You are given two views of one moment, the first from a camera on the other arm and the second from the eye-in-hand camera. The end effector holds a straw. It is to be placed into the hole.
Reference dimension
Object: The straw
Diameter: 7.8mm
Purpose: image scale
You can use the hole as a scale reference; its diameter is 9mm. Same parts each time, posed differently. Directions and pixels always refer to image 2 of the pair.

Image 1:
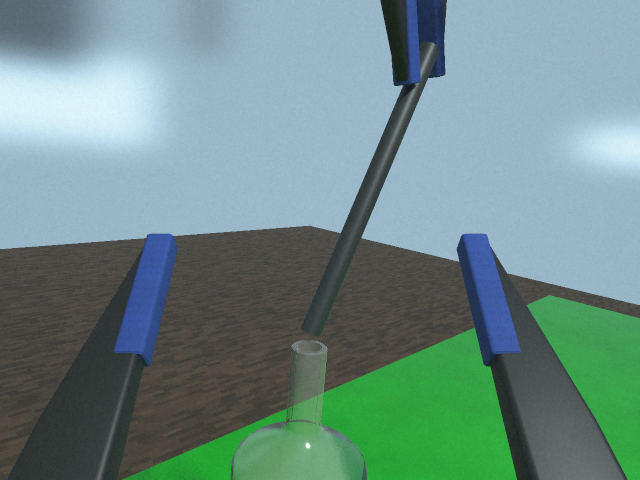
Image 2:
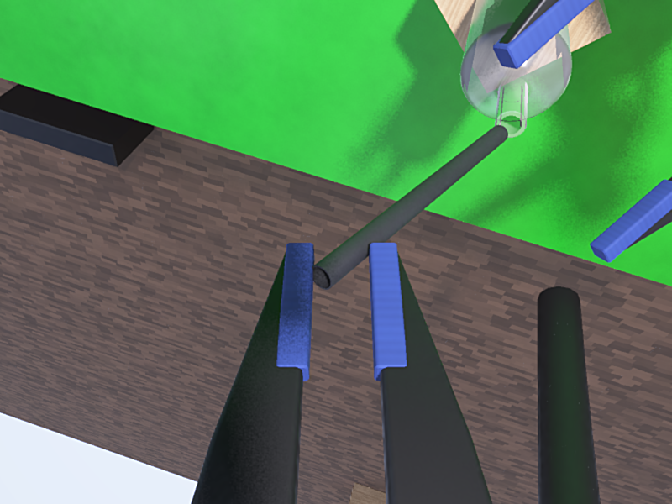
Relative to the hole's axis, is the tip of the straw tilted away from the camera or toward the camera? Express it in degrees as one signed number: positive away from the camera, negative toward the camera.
10.8
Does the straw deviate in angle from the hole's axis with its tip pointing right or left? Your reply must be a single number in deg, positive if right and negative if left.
21.3
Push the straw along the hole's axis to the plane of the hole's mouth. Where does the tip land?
(499, 129)

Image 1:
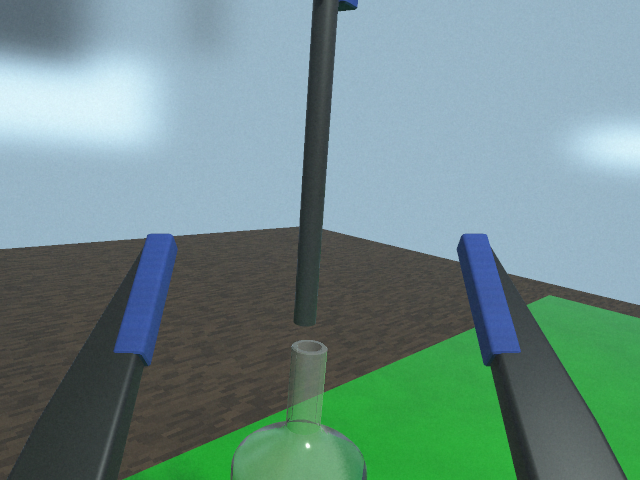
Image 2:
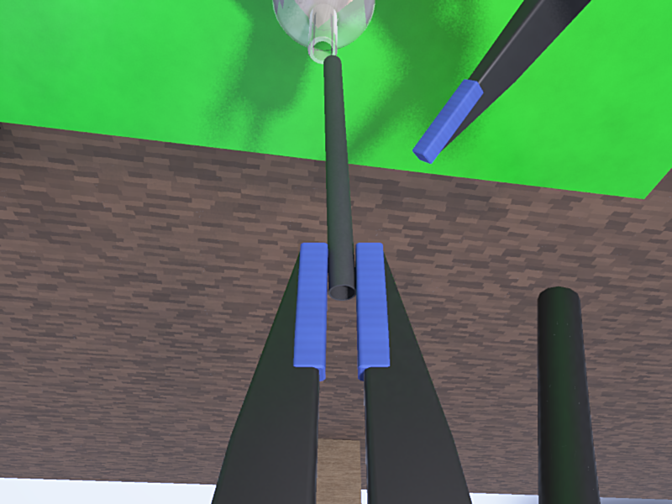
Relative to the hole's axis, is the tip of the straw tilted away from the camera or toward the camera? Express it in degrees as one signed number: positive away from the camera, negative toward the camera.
0.0
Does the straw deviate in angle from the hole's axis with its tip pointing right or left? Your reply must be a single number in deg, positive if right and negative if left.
-1.4
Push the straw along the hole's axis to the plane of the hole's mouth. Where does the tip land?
(332, 50)

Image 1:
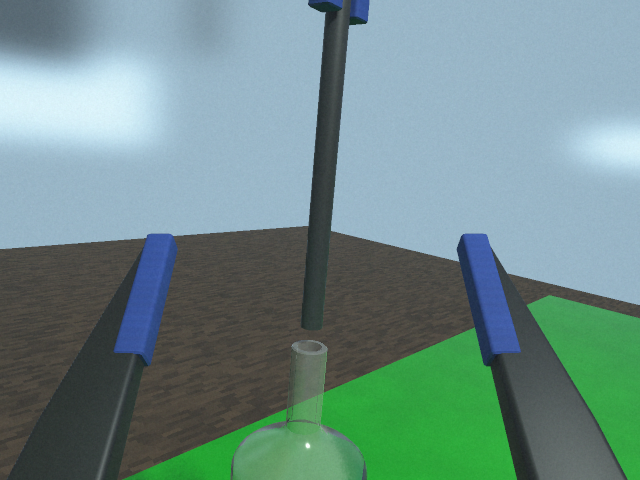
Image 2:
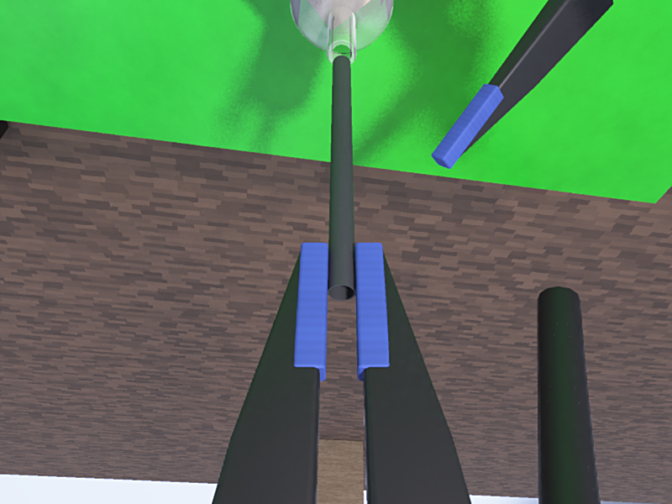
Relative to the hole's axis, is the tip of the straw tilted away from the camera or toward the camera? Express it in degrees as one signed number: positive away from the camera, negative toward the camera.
0.0
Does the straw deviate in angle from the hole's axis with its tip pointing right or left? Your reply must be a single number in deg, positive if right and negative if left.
0.0
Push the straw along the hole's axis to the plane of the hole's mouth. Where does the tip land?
(341, 54)
